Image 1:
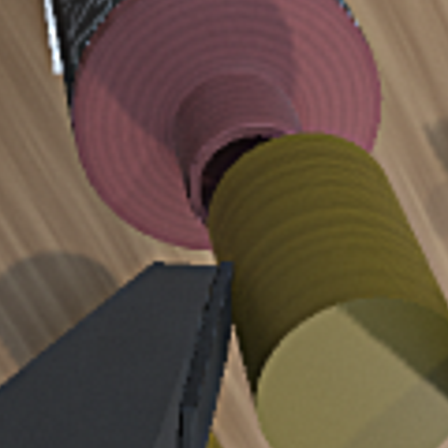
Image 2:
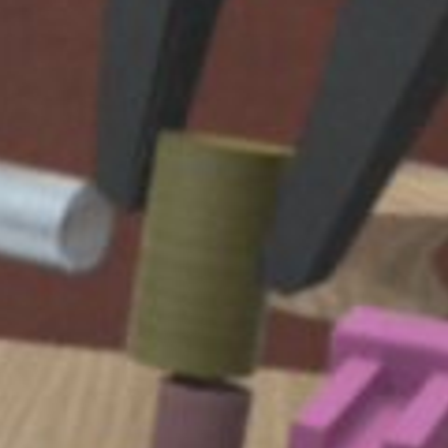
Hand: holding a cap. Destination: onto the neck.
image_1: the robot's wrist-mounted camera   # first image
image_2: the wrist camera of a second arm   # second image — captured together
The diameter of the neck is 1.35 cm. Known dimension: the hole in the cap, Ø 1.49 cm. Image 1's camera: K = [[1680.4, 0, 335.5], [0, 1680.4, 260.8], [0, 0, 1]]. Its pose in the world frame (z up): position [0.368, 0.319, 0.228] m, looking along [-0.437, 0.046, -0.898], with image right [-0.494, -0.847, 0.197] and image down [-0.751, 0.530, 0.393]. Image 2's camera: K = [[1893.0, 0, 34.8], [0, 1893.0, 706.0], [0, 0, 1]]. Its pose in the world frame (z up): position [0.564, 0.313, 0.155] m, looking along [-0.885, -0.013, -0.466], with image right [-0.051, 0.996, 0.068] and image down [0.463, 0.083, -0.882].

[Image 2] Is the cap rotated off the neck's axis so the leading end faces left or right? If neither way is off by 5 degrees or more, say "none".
none
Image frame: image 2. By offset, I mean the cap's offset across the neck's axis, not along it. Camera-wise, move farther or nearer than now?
Nearer
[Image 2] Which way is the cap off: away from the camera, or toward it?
away
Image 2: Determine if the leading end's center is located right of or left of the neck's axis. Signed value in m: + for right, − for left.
-0.0028
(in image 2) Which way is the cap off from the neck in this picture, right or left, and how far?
Left, 2.8 mm
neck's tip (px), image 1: (253, 184)
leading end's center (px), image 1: (301, 216)
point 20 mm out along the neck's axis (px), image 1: (289, 288)
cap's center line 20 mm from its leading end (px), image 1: (340, 323)
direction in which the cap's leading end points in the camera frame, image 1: [-0.20, -0.51, 0.84]
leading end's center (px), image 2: (190, 363)
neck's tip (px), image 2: (206, 384)
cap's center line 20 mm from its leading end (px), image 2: (214, 222)
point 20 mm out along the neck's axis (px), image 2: (230, 241)
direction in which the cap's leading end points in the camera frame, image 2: [-0.14, 0.92, 0.36]
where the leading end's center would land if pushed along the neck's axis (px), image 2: (188, 375)
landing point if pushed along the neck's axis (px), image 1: (298, 207)
